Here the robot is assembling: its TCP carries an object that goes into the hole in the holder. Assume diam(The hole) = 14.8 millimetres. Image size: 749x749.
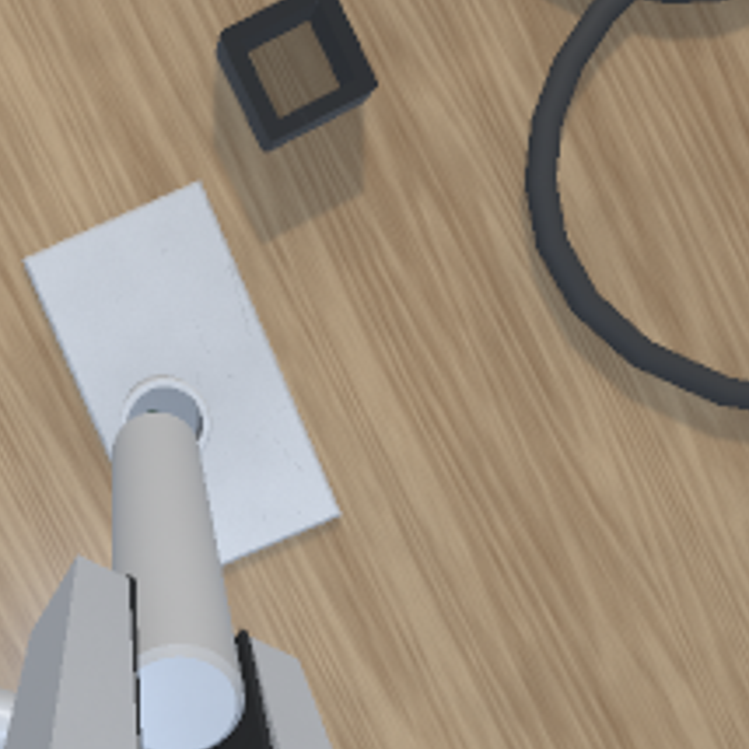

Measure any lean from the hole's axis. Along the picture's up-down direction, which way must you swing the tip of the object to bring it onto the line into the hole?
Downward
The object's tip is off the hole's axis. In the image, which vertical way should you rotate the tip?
Down
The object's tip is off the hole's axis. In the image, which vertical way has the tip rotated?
Up
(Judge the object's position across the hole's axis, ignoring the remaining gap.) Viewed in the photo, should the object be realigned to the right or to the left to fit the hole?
Right
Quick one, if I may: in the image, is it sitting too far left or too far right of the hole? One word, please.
left
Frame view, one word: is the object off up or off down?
up
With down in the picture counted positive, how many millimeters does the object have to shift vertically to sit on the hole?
2 mm
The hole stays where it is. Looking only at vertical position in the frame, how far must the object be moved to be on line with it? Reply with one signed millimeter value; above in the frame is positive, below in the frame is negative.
-2 mm
